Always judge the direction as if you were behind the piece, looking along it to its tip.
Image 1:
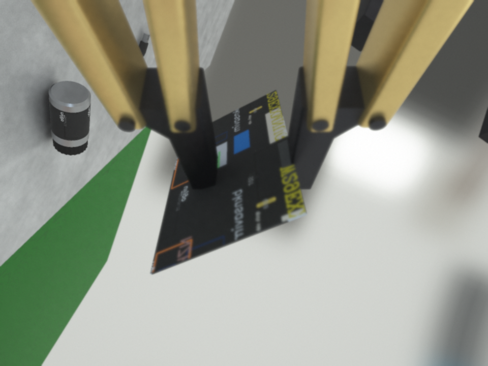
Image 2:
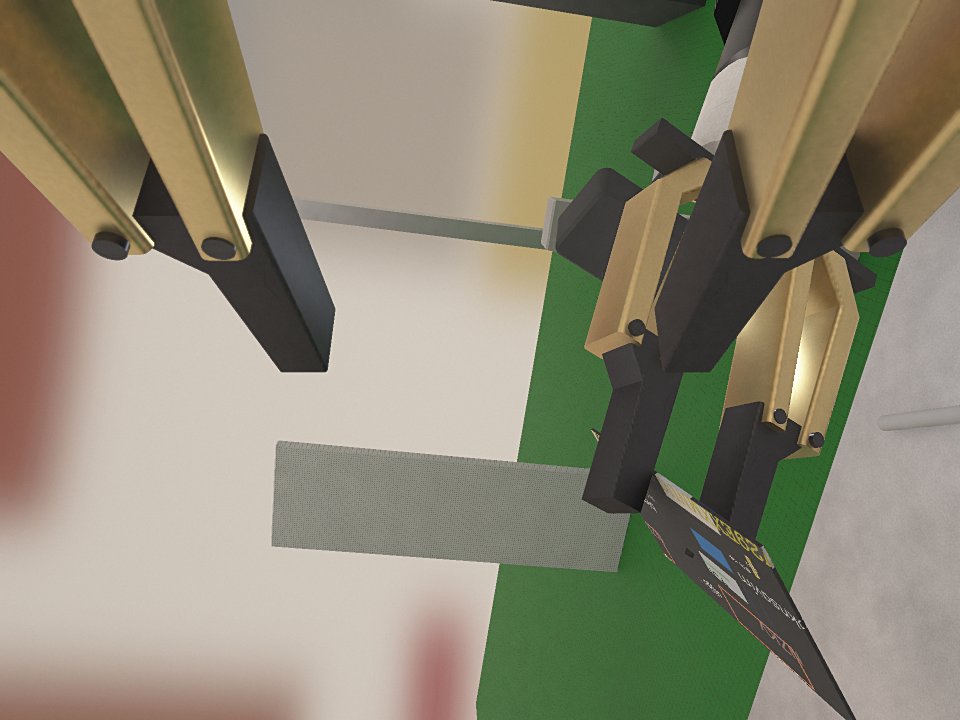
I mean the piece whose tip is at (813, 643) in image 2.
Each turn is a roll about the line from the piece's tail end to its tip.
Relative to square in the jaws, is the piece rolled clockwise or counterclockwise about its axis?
Counterclockwise
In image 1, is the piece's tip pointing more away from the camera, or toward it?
Away
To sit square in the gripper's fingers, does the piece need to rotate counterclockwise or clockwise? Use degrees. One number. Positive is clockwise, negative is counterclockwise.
27
